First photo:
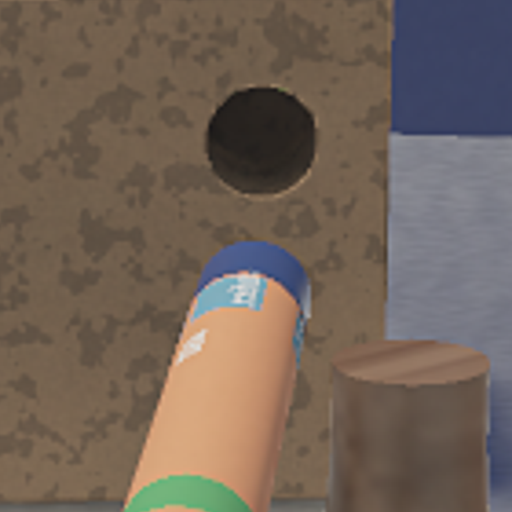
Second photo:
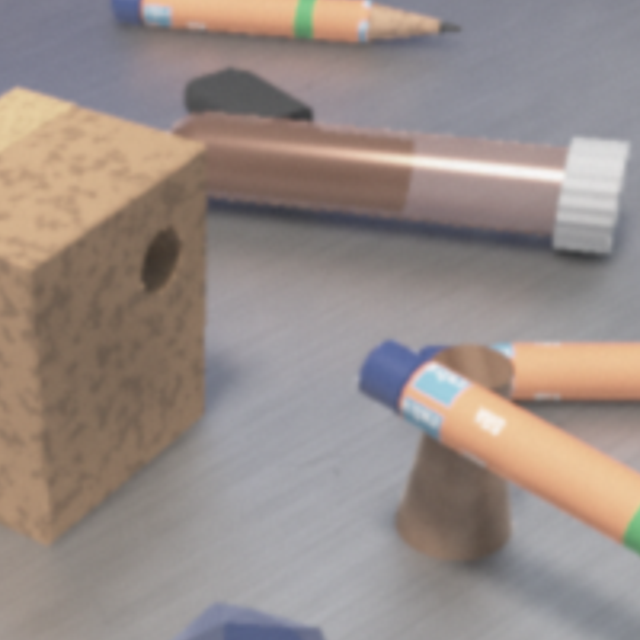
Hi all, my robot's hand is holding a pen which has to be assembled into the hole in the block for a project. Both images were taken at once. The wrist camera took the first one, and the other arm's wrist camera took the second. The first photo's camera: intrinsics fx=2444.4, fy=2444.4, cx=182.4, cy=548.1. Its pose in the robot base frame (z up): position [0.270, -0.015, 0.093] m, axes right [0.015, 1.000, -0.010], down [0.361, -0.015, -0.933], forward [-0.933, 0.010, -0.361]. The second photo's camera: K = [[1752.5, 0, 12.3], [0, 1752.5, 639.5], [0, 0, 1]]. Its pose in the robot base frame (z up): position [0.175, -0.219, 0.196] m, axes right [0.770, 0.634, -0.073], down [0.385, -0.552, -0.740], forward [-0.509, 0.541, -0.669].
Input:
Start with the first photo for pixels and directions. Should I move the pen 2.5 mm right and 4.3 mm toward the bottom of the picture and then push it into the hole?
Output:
No. That move goes the wrong way. Tilt the pen's tail end 8° right and 5° toward the top of the picture, pivoting on its leading end. Move the pen 2.5 mm right and 4.3 mm toward the top of the picture. Then slide it straight in.
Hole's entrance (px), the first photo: [261, 142]
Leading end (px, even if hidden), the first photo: [255, 290]
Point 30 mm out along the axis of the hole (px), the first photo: [276, 208]
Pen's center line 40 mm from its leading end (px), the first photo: [205, 479]
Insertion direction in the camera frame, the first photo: [-0.02, -0.36, 0.93]
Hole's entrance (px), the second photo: [162, 261]
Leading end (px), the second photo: [373, 365]
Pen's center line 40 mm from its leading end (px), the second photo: [584, 484]
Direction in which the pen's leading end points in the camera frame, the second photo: [-0.68, -0.52, 0.51]
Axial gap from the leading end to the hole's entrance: 43.5 mm
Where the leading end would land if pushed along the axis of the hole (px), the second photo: [154, 288]
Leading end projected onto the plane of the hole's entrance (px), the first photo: [237, 182]
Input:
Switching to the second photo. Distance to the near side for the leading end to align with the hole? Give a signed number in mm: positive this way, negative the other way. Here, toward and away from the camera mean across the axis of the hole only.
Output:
+0.5
